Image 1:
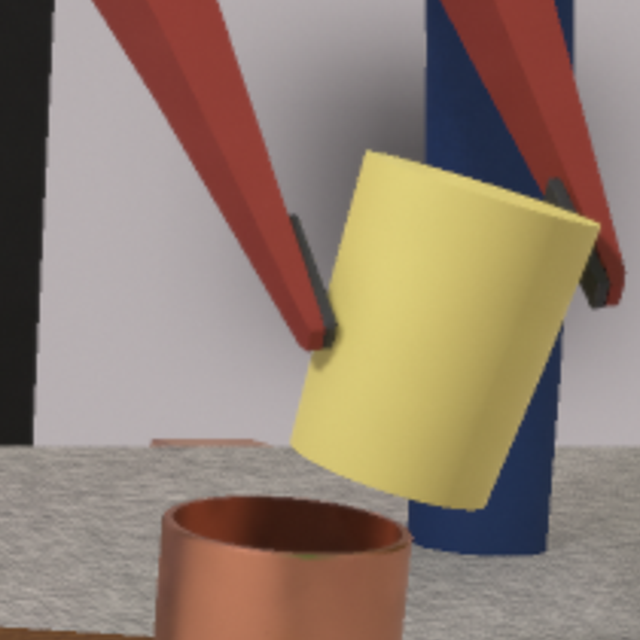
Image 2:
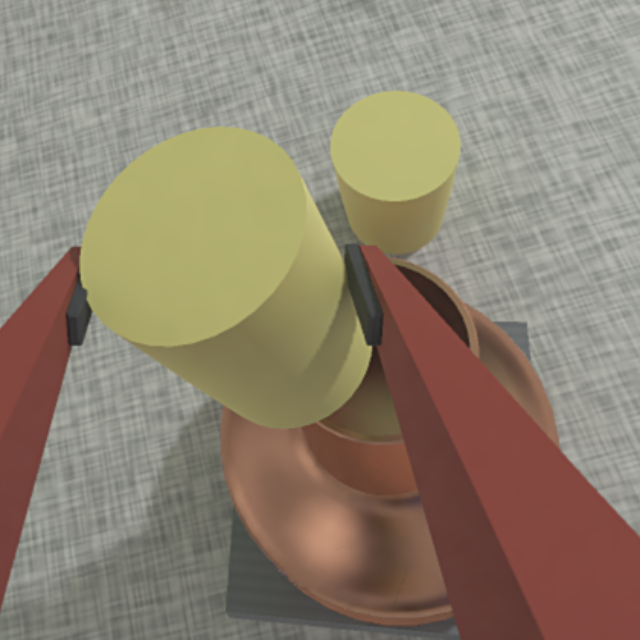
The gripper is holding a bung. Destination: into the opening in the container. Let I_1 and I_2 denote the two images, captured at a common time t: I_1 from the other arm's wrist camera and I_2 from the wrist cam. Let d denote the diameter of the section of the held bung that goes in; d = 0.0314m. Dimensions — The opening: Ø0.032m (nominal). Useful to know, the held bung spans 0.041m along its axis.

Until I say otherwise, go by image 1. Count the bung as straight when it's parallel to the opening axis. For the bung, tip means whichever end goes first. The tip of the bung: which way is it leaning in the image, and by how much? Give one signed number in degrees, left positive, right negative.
13°
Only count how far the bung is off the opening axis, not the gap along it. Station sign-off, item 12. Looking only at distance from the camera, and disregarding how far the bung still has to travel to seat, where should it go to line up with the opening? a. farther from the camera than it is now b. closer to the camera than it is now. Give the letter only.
b
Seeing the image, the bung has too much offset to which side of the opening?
The right
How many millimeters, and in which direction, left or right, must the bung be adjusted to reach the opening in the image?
13 mm, left
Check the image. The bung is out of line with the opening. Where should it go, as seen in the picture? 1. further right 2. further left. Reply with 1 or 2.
2
